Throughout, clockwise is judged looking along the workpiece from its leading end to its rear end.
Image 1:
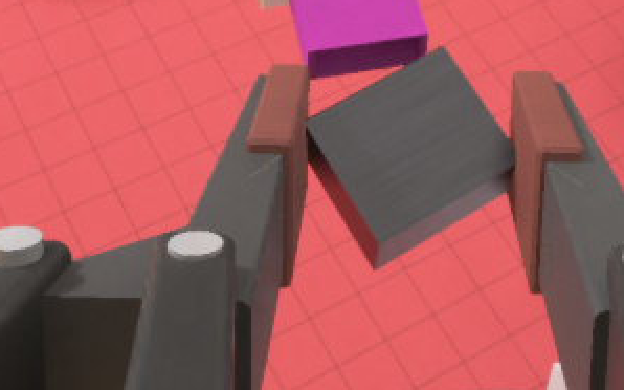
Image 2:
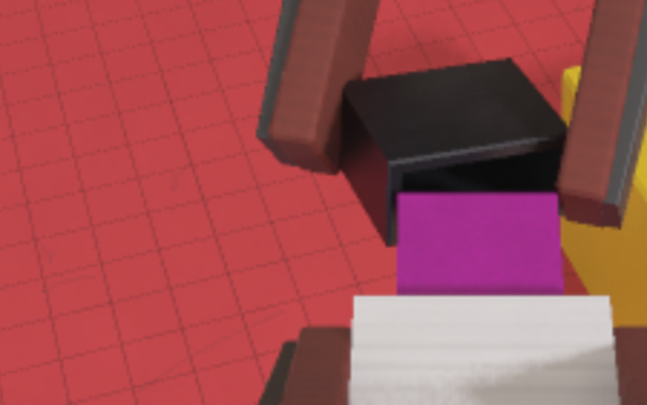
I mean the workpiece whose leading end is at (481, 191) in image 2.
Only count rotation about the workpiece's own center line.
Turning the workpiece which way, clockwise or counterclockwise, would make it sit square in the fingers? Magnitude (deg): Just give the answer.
3° clockwise
